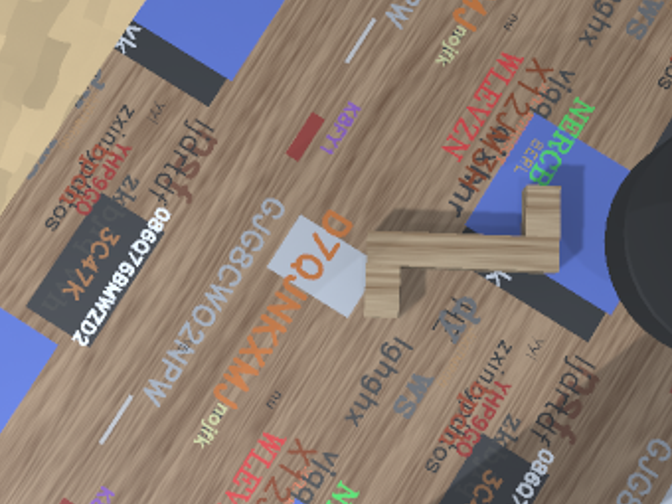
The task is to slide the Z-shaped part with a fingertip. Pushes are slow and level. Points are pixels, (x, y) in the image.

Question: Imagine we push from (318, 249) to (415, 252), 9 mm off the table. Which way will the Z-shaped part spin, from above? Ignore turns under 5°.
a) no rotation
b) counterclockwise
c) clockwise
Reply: a
